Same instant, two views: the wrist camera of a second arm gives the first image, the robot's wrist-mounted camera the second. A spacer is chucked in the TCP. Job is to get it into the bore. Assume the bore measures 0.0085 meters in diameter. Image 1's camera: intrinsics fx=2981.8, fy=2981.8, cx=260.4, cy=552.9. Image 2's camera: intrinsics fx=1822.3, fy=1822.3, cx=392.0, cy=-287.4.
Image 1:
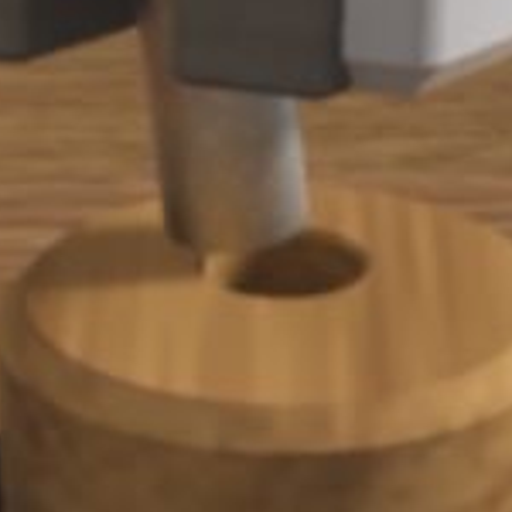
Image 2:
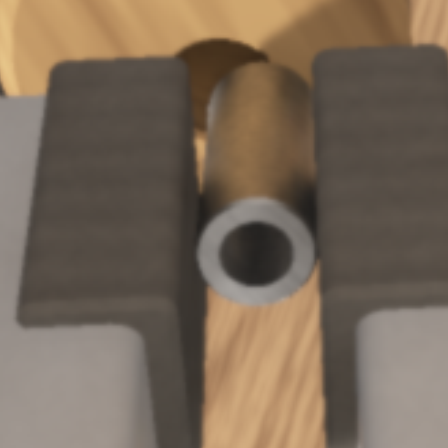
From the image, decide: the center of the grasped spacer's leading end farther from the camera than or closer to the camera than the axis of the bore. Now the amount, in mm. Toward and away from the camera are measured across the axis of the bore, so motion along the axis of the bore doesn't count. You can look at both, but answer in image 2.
Farther, 0.1 mm

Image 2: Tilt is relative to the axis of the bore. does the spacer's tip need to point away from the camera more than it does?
no

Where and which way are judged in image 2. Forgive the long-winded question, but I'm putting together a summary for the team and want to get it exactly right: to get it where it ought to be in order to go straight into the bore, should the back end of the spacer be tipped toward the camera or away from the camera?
Away
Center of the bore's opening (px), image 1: (284, 261)
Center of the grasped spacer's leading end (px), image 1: (235, 217)
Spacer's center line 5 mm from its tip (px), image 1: (225, 134)
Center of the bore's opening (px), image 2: (221, 90)
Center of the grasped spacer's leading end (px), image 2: (263, 110)
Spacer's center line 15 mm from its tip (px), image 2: (257, 226)
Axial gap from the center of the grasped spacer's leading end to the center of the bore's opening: 1.7 mm
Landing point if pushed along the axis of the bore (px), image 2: (264, 96)
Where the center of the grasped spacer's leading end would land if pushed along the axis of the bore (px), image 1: (235, 247)

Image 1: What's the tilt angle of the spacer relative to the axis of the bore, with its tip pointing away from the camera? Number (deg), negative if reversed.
+5

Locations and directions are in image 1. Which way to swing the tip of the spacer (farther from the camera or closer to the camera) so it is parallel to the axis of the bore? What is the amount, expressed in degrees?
Closer, 5°

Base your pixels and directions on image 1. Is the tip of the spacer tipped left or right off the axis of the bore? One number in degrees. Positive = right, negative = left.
+6
